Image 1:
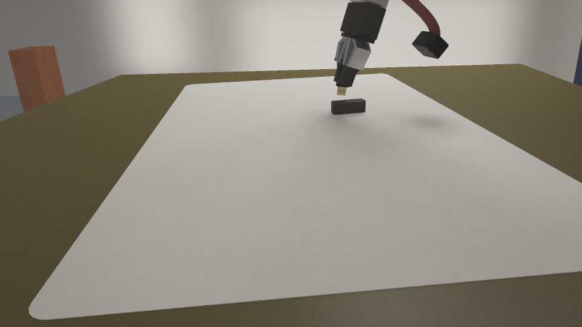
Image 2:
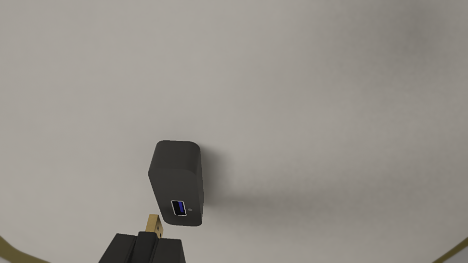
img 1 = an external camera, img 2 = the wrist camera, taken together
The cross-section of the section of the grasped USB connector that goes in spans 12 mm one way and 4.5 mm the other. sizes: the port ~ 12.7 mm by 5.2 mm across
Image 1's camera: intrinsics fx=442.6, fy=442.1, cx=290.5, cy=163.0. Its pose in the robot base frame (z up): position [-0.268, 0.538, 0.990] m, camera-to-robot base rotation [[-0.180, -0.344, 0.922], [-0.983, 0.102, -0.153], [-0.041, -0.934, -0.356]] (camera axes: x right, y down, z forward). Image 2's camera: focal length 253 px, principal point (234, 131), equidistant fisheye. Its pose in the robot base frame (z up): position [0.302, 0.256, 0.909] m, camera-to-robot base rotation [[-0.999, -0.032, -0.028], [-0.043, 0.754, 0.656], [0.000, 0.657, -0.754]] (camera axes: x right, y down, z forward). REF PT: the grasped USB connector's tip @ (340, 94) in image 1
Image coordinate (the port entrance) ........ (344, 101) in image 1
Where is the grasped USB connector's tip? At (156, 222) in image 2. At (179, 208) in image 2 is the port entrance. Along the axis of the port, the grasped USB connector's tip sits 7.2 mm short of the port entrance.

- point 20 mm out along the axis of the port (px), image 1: (344, 87)
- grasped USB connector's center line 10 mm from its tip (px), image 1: (342, 88)
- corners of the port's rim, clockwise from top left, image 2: (171, 200), (182, 201), (185, 215), (175, 214)
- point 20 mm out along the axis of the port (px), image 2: (173, 246)
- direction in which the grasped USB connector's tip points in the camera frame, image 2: [-0.04, -0.52, 0.85]
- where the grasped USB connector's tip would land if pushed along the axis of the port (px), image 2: (159, 209)
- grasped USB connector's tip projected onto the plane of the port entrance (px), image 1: (340, 99)
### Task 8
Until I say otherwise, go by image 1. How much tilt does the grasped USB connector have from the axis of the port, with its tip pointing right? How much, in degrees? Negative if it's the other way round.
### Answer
-10
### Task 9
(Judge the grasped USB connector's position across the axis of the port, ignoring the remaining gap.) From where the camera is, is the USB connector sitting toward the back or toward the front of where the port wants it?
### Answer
back
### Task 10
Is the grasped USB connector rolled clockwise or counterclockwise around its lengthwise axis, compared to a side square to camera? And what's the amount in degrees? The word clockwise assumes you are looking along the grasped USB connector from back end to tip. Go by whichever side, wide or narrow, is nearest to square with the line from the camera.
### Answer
Can't tell exactly from this view: somewhere between 27° clockwise and 28° counterclockwise. I'd look again from closer, or from another side.
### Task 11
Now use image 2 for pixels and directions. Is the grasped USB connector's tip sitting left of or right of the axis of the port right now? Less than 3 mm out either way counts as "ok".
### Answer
left
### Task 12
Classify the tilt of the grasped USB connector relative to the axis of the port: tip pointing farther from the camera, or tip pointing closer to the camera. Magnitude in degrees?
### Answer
farther, 10°
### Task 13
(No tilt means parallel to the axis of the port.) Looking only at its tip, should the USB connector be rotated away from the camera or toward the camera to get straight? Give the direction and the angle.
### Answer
Toward the camera, 10°
